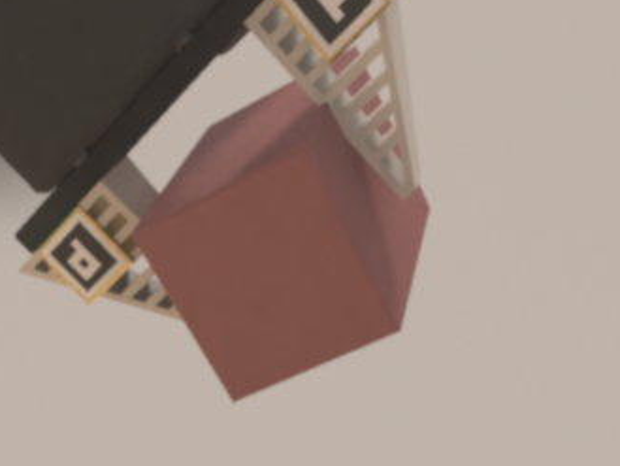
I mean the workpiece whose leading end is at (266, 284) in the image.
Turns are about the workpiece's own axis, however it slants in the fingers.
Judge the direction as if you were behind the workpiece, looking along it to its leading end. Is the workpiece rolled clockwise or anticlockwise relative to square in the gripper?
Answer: anticlockwise

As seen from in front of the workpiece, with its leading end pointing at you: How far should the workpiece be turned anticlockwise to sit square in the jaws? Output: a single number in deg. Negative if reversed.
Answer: 16

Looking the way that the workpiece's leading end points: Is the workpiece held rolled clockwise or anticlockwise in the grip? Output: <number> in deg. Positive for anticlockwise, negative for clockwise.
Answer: 16
